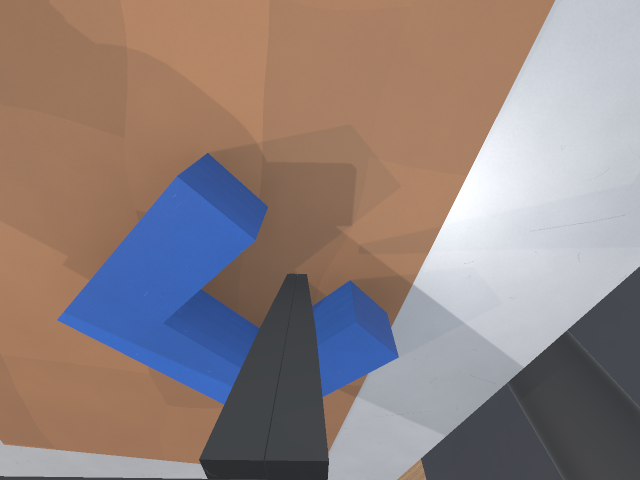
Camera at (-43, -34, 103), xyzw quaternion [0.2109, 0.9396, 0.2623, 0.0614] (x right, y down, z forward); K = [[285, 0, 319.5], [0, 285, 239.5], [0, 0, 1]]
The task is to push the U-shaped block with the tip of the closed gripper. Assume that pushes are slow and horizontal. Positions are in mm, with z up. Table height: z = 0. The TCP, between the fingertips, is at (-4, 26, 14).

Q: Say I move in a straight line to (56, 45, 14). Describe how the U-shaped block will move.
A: It slides along with almost no turn.

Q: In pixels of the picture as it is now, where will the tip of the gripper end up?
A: (205, 348)

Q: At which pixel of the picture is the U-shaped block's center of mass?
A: (234, 322)
